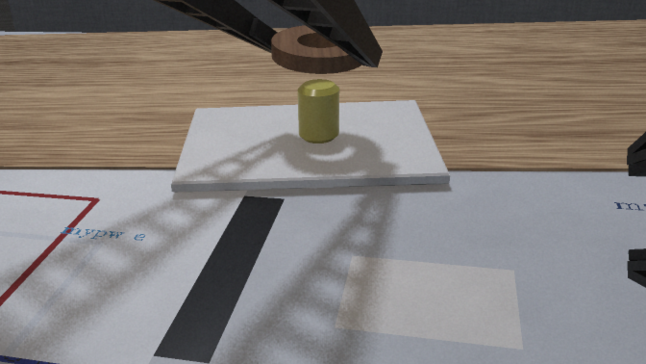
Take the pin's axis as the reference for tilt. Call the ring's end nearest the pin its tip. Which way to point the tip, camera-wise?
Toward the camera.
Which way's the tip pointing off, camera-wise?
Away from the camera.
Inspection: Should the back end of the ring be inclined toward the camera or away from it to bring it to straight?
The back end should be inclined 4° away from the camera.
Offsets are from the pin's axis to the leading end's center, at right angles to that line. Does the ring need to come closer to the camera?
Yes.
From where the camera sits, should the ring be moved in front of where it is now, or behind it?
in front
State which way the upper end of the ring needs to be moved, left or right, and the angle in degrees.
Left, 3 degrees
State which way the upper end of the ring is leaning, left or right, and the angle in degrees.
Right, 3 degrees
